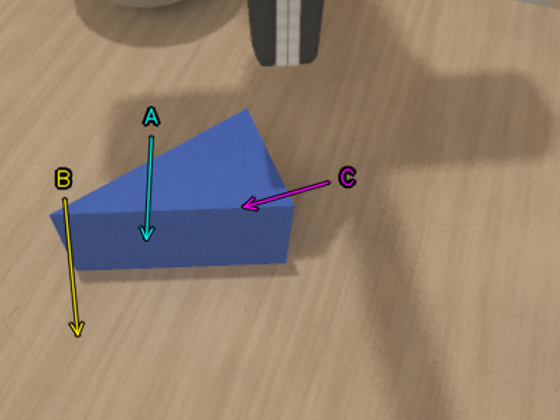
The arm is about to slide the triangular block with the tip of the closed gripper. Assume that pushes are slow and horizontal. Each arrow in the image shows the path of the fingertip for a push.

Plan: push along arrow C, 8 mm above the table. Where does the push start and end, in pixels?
From (328, 182) to (244, 206)

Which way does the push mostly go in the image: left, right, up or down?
left

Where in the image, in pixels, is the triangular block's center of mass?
(201, 205)

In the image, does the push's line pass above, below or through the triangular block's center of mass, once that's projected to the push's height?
Through it

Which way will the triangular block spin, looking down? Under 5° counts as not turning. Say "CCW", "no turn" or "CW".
no turn
